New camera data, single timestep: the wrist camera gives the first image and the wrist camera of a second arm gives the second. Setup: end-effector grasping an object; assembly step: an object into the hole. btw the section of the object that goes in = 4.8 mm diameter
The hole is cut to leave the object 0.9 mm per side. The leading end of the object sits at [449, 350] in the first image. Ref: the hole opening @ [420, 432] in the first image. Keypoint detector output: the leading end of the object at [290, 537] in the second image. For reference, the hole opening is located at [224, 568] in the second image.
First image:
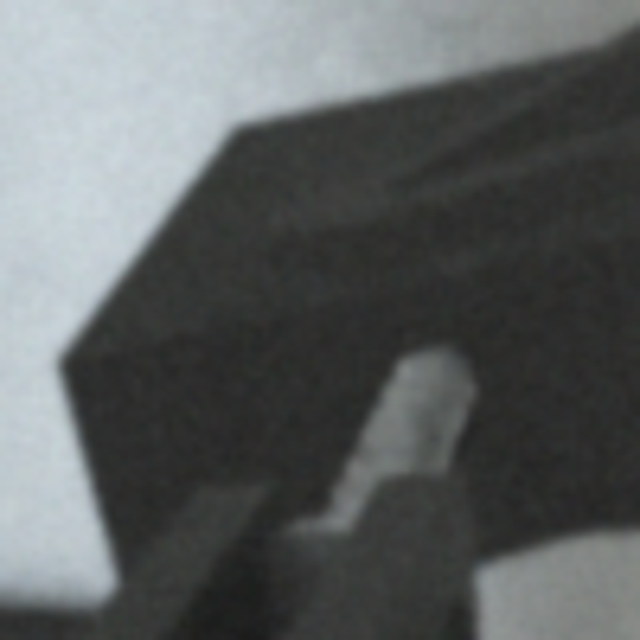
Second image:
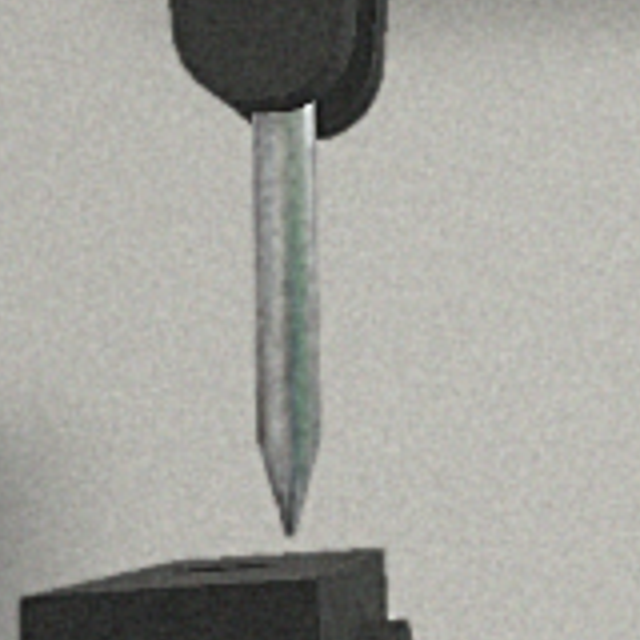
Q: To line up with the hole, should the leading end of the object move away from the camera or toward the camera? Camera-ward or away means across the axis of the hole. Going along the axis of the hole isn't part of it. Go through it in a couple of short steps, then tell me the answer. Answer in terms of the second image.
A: The second image: tip at [290, 537], hole at [224, 568]
The first image: tip at [449, 350], hole at [420, 432]
Let g be the gap along the axis, d the offset away from the second image's camera, and s the offset to the right in the second image
s ≈ 4.8 mm
In the second image it looks 1.9 mm out along the axis: 1.0 g + 0.05 d = 1.9
In the first image it looks 0.3 mm across the axis (right is positive): -0.78 d - 0.63 s = 0.3
Solving: g = 2.1 mm, d = -4.3 mm
=> away
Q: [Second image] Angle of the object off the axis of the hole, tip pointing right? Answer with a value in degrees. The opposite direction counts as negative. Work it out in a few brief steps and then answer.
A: Tip at [290, 537]
30 mm back along its center line: [284, 141]
If it were straight, that would be at [277, 136]
The difference has a component of 7.5 px right
At about 13.52 px/mm, that's 7.5 / 13.52 = 0.6 mm
Its rear end leans asin(0.6 / 30) = 1° that way, so its tip points left
=> -1
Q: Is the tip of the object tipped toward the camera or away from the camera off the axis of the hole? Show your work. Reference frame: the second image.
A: If it were straight, the object would be seen about 88° from end-on
It's seen about 91° from end-on
Its rear end leans 91 - 88 = 3° away from the camera, so its tip points toward the camera
=> toward
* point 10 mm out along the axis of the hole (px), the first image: [403, 493]
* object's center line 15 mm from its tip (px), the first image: [410, 439]
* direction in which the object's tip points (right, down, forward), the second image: [0.05, 0.99, -0.15]
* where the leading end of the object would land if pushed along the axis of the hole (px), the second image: [291, 566]
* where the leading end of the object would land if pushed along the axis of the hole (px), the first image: [452, 339]
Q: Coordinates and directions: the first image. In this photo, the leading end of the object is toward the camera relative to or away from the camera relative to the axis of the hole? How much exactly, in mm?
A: toward, 6.5 mm
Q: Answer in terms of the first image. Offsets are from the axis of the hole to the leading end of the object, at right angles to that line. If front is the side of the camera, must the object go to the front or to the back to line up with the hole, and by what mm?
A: To the back, 6.5 mm.
